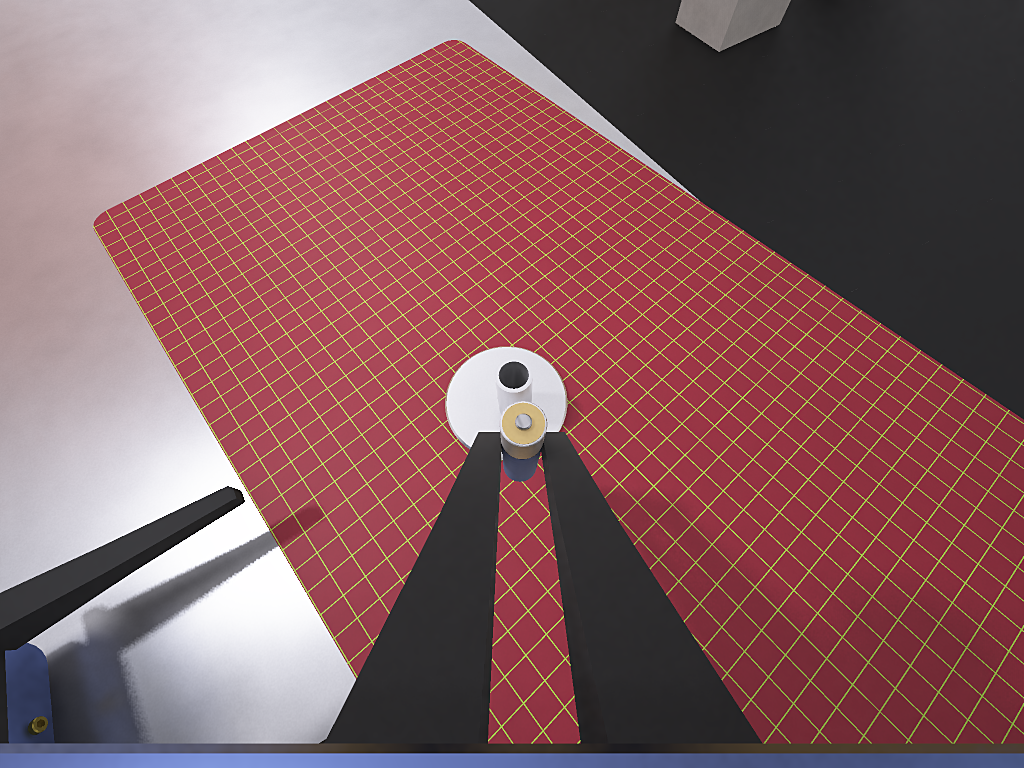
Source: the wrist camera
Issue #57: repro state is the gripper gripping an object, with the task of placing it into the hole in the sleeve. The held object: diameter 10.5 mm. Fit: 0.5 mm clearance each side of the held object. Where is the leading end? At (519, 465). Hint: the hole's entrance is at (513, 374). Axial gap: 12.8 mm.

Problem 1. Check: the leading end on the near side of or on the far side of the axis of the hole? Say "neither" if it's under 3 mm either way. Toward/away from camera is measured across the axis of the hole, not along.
near side
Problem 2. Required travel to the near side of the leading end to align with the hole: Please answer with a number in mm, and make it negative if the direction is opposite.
-37.7
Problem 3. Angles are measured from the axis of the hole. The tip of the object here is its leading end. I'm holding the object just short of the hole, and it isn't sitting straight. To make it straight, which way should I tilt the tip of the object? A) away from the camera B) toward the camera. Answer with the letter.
B
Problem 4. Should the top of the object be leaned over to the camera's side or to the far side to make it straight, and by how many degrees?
To the far side, 1.5 degrees.
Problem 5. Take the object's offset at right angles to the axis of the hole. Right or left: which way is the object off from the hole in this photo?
It's off to the right.
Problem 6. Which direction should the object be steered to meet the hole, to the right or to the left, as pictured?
It should be steered to the left.
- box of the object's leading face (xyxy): [503, 449, 535, 481]
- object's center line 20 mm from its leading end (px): (521, 449)
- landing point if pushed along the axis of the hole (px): (520, 474)
